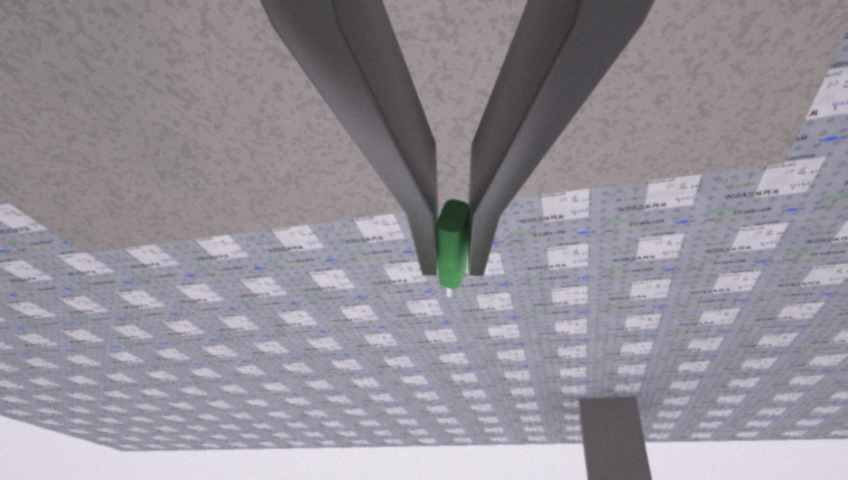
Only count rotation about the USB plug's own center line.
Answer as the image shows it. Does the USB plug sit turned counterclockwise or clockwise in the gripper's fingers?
clockwise
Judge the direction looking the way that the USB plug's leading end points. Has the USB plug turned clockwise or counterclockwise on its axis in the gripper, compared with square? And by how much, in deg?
clockwise, 17°
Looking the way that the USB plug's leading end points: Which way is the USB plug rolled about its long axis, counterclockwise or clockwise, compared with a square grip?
clockwise
